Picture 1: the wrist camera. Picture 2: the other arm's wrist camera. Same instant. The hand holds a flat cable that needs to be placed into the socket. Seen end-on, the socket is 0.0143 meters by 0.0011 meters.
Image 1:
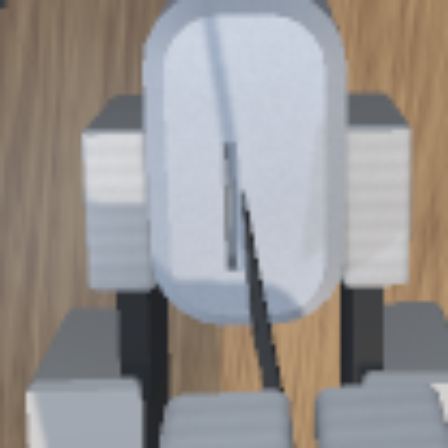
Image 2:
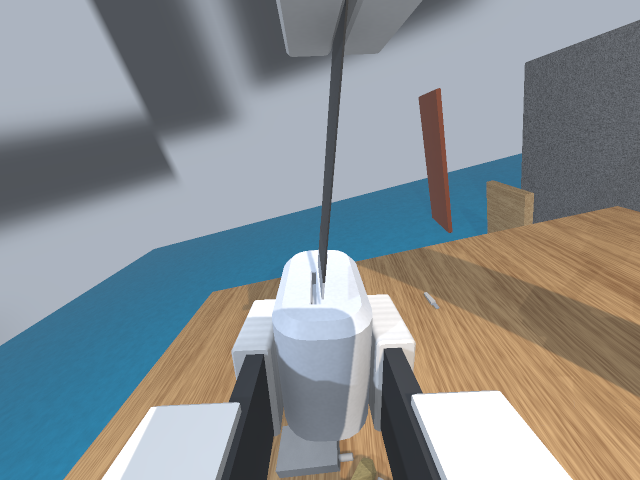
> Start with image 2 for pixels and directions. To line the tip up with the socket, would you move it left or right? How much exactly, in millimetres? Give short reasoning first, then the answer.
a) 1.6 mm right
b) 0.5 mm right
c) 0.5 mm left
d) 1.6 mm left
Tip at [320, 279], socket at [313, 285]
Gap along the axis ≈ 3.7 mm
Pushed straight in, it lands at [321, 293]
Its miss has a component of 6.8 px right
Scale that way ≈ 4.27 px/mm
Offset = 6.8 / 4.27 = 1.6 mm
Answer: d
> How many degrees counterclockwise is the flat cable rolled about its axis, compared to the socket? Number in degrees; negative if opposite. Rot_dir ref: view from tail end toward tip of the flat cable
+2
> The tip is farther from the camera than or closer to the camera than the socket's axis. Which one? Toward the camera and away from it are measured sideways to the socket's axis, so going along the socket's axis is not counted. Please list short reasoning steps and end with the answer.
Image 2: tip at [320, 279], socket at [313, 285]
Image 1: tip at [246, 249], socket at [231, 208]
Let g be the gap along the axis, d the offset away from image 2's camera, and s the offset to the right in image 2
s ≈ 1.6 mm
In image 2 it looks 1.4 mm out along the axis: 0.85 g + 0.53 d - 0.01 s = 1.4
In image 1 it looks 4.3 mm out along the axis: 0.34 g - 0.93 d - 0.12 s = 4.3
Solving: g = 3.8 mm, d = -3.4 mm
Answer: closer
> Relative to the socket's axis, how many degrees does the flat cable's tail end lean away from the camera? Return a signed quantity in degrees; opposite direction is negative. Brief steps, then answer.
If it were straight, the flat cable would be seen about 60° from end-on
It's seen about 55° from end-on
Its tail end leans 60 - 55 = 5° closer to the camera, so its tip points farther from the camera
Answer: -5
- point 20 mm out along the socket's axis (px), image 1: [224, 283]
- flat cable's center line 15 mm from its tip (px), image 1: [260, 323]
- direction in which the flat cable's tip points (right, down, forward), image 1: [-0.13, -0.35, 0.93]
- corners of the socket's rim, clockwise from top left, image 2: [311, 271], [316, 271], [316, 303], [311, 303]
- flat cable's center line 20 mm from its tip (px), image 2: [326, 190]
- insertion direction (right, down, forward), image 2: [0.04, 0.93, 0.36]
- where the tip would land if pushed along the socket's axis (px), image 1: [247, 237]
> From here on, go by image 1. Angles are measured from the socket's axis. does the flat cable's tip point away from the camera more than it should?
no
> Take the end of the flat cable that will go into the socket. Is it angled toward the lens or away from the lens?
Toward the lens
